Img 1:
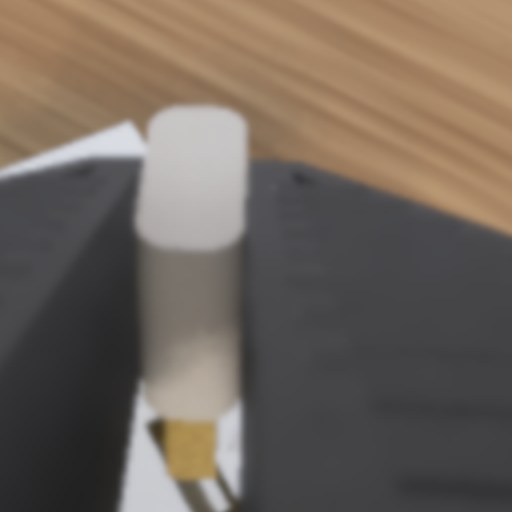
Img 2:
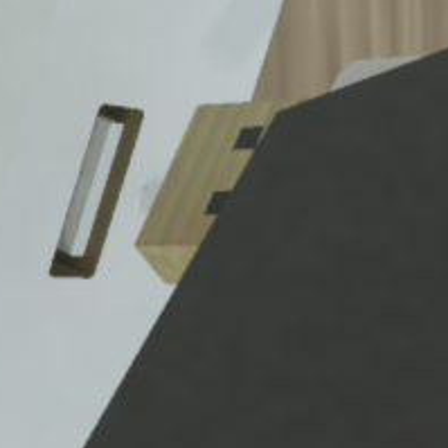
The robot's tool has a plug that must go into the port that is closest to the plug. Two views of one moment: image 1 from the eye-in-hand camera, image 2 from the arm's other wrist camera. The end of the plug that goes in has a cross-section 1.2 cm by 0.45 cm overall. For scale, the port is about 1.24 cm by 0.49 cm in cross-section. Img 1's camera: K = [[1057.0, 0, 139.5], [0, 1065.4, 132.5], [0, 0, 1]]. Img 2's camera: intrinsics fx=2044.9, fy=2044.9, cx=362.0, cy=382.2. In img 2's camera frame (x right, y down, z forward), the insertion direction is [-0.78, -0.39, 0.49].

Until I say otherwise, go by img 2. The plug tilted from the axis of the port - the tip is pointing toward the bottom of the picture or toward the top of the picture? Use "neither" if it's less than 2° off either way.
down
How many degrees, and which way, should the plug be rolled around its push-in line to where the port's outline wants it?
35° counterclockwise.
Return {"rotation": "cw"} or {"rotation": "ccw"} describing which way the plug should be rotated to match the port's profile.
{"rotation": "ccw"}
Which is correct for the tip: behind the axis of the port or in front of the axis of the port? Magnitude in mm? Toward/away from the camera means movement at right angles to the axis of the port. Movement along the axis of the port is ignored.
0 mm
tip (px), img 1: [194, 426]
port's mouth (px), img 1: [193, 468]
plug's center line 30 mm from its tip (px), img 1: [193, 189]
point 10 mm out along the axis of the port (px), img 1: [213, 438]
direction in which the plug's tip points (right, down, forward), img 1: [0.03, 0.79, 0.62]
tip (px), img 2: [180, 194]
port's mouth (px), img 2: [96, 193]
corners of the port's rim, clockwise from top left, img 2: [100, 102], [146, 109], [93, 279], [46, 277]
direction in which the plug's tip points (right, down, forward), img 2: [-0.85, -0.03, 0.53]
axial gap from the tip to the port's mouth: 7 mm
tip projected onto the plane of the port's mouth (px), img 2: [107, 160]
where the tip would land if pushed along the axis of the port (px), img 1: [182, 446]
